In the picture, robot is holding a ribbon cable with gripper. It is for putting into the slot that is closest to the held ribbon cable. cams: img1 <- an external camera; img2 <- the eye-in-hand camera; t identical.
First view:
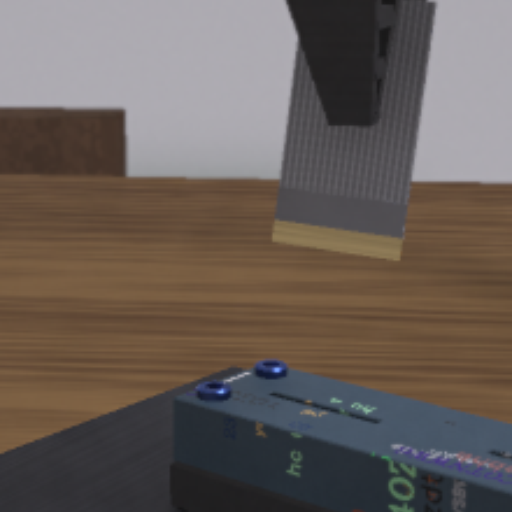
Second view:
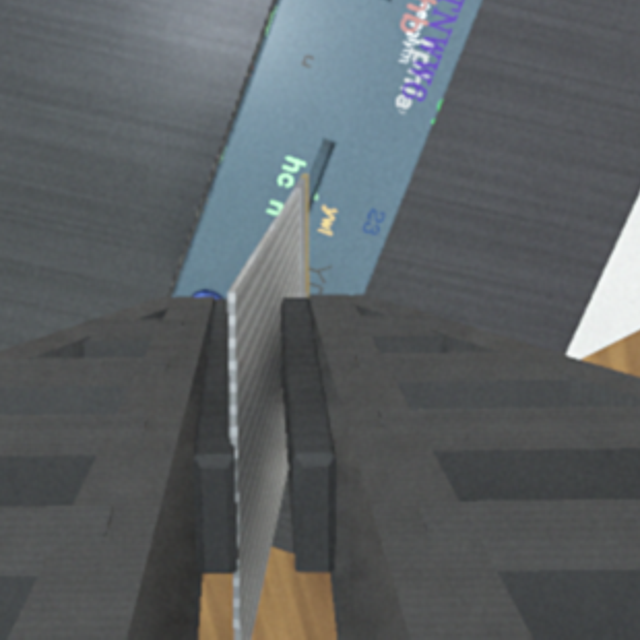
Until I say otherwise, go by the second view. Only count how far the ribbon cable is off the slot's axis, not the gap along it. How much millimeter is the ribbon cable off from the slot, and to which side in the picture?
1.2 mm to the left
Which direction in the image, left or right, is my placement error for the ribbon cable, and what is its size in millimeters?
Left, 1.2 mm
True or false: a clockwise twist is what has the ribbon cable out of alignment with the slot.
False
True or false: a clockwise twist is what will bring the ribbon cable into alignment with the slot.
True
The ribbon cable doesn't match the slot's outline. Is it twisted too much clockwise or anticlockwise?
anticlockwise
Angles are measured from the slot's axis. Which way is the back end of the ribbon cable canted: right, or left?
It's canted left.
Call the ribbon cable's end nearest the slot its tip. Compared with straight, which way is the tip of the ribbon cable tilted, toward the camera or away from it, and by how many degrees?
Away from the camera, 6°
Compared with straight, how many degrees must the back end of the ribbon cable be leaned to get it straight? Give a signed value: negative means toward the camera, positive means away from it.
+6°
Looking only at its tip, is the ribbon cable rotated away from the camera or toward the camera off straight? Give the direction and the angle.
Away from the camera, 6°
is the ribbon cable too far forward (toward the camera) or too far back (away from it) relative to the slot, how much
too far forward, 1.6 mm
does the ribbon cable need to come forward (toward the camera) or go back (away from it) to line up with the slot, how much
back, 1.6 mm
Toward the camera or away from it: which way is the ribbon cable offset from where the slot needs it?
Toward
